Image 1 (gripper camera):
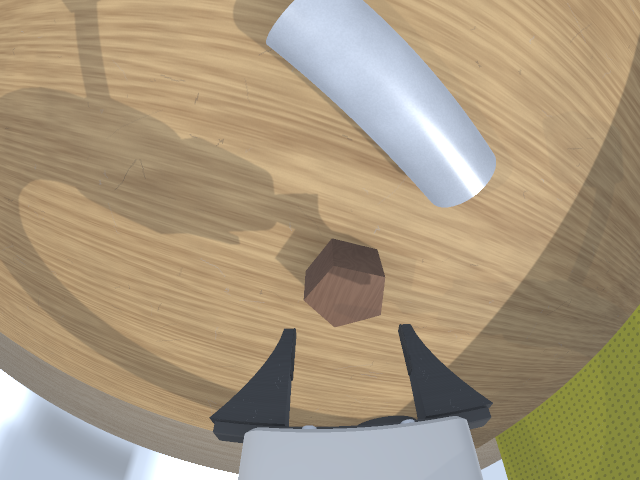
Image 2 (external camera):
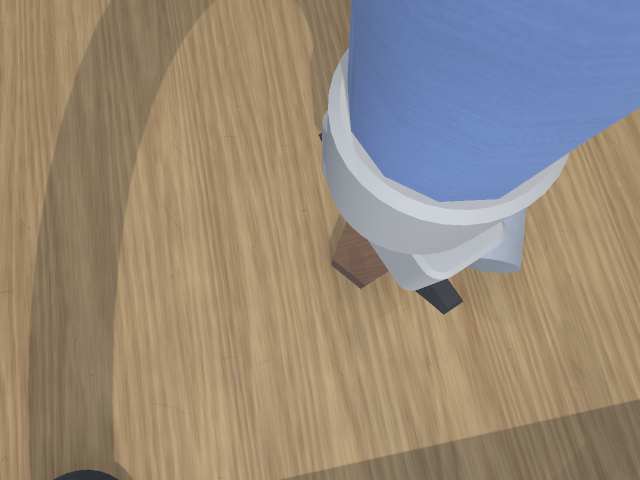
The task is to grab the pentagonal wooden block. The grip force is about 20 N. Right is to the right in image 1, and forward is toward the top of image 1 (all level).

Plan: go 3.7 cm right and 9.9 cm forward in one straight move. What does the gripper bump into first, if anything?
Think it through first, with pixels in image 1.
Path of the gripper's tip: [347, 330] to [462, 129]
Height above the table: 5.4 cm to 5.4 cm
Nothing is in the way.
Answer: Nothing
